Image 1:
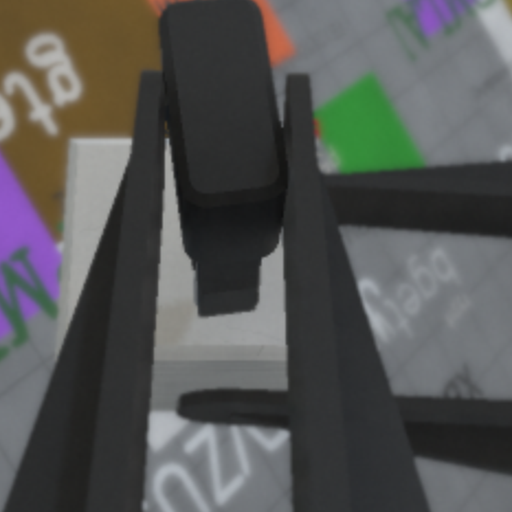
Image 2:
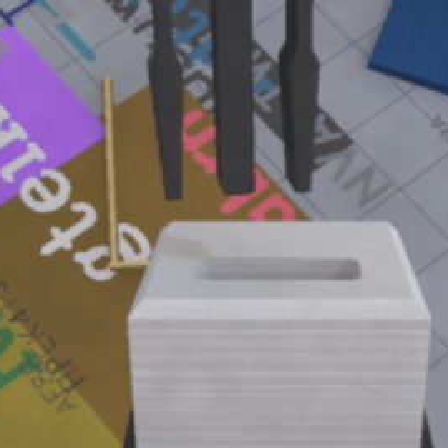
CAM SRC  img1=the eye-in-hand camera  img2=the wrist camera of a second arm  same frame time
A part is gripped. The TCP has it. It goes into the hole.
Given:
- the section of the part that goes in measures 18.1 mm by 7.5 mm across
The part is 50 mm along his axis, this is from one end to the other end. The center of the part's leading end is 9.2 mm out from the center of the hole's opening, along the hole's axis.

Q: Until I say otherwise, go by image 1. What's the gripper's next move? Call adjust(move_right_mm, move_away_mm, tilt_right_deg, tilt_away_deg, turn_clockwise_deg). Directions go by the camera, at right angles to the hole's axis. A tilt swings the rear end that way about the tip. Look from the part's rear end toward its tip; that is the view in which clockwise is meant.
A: adjust(1.3, 4.8, -3, 1, 9)
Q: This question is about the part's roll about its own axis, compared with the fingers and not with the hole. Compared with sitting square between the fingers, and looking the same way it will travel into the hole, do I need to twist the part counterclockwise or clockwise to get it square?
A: clockwise
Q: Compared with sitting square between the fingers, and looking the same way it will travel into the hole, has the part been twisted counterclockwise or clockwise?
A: counterclockwise
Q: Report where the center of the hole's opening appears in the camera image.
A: (227, 242)
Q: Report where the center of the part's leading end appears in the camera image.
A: (219, 254)
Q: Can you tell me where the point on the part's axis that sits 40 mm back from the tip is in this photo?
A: (221, 132)
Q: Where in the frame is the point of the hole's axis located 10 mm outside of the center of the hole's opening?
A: (224, 217)
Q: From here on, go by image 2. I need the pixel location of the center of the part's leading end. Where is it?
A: (235, 187)
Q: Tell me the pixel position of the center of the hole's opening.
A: (277, 268)
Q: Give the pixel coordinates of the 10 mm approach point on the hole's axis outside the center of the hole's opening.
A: (278, 182)
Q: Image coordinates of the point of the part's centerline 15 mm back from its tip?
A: (231, 46)
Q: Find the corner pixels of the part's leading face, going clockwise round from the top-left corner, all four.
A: (162, 182), (300, 175), (311, 192), (166, 201)
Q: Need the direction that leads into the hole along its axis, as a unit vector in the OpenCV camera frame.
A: [0.01, 0.87, 0.49]
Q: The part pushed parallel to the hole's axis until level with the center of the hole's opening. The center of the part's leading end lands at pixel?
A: (236, 266)
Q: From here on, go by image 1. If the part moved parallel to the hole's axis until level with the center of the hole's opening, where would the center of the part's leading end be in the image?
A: (221, 276)
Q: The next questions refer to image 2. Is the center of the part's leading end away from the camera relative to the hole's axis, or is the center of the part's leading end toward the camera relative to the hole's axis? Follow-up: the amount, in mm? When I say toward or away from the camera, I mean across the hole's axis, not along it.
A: away, 0.7 mm
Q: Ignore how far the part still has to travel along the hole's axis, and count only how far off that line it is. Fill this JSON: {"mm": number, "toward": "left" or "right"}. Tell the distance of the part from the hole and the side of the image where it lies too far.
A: {"mm": 4.9, "toward": "left"}
